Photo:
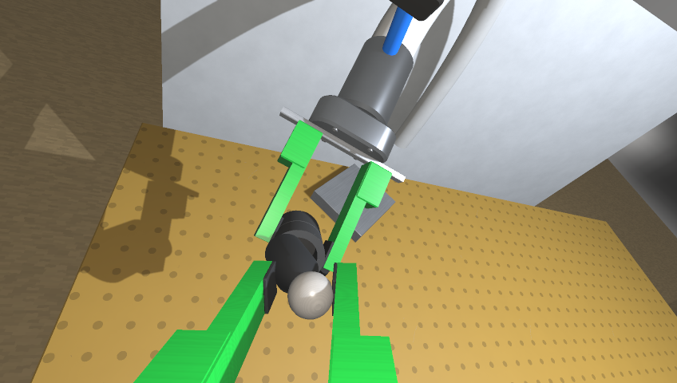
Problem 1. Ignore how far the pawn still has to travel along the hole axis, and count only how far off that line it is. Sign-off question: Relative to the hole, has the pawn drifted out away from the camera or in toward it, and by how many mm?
In toward the camera, 9 mm
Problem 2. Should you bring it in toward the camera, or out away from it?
Out away from it
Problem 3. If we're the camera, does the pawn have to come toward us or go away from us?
away from us
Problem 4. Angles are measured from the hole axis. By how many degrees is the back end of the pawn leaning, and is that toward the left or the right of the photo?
15°, toward the right.
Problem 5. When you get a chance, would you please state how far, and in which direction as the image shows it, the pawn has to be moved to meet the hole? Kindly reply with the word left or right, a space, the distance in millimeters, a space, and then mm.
right 9 mm
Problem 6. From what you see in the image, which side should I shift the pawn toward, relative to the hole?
The right
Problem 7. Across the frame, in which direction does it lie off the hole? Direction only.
left
